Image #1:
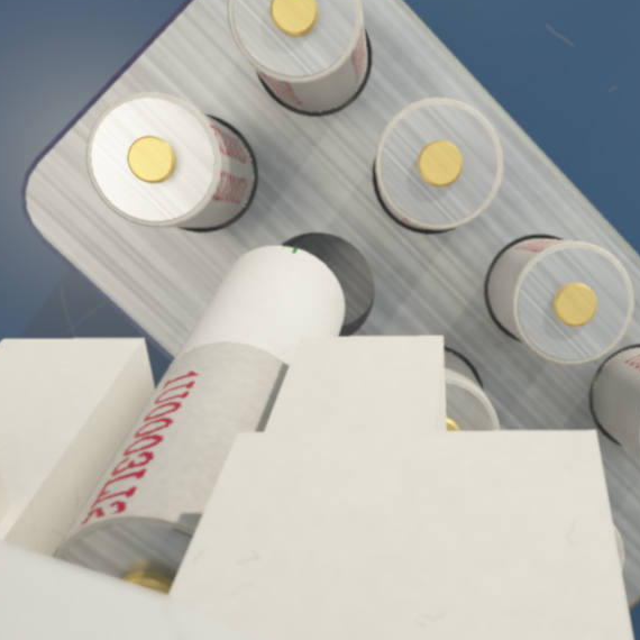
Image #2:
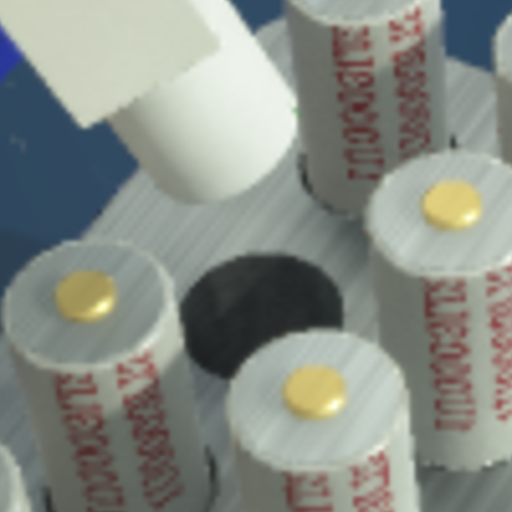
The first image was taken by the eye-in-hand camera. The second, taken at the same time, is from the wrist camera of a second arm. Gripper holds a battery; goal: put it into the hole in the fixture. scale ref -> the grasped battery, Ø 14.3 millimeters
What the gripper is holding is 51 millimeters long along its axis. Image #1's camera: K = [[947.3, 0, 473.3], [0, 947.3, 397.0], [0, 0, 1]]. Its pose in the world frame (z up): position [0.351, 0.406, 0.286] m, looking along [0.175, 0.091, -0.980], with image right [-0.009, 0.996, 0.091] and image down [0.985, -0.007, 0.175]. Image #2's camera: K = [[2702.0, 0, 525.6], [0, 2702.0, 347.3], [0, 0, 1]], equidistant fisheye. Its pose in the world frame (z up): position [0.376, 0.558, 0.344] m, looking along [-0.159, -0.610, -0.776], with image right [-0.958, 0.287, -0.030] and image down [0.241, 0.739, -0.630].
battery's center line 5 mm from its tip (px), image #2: (200, 106)
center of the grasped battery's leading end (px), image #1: (284, 302)
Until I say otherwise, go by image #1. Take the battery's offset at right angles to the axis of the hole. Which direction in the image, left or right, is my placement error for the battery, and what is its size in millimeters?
Left, 2.5 mm
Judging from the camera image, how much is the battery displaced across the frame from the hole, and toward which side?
2.5 mm toward the left
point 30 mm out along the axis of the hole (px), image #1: (298, 307)
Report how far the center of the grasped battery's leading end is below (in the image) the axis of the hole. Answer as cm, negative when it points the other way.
+0.01
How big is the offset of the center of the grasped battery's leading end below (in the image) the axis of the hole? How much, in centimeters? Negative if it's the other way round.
+0.01
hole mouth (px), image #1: (317, 289)
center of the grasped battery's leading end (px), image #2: (227, 142)
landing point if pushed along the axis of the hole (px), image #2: (252, 297)
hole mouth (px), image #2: (260, 316)
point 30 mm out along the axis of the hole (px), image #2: (223, 89)
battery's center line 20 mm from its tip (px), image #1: (245, 386)
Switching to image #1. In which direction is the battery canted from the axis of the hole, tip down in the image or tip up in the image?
up
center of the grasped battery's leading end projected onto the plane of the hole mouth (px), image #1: (300, 290)
